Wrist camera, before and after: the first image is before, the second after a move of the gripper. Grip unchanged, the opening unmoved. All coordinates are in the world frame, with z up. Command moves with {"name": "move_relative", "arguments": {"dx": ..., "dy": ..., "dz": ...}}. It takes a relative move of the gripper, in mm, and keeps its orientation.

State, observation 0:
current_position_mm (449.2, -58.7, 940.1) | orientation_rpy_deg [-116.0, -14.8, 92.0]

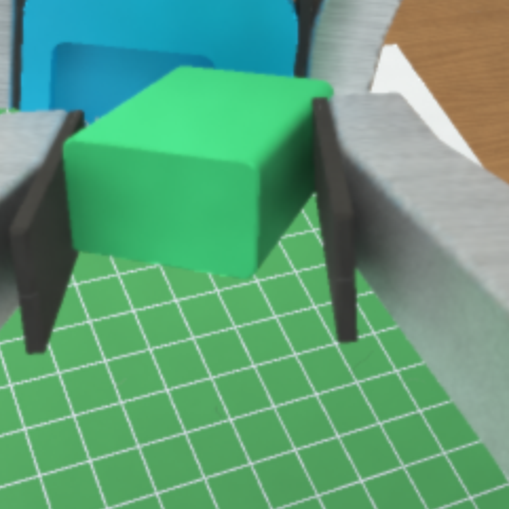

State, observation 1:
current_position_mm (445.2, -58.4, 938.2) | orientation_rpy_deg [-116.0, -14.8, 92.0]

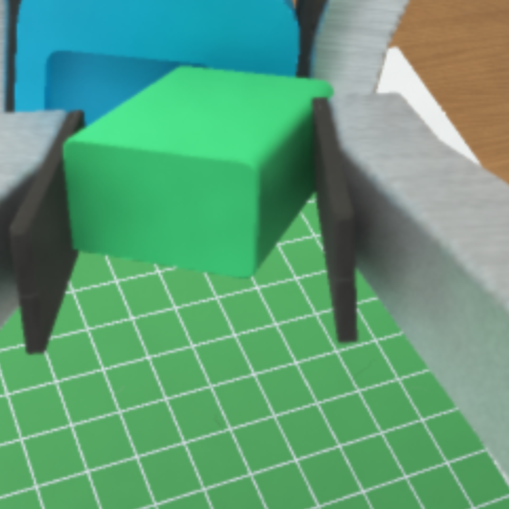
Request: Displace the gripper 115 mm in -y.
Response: {"name": "move_relative", "arguments": {"dx": 0.0, "dy": -115.0, "dz": 0.0}}

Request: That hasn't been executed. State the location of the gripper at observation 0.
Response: (449.2, -58.7, 940.1)
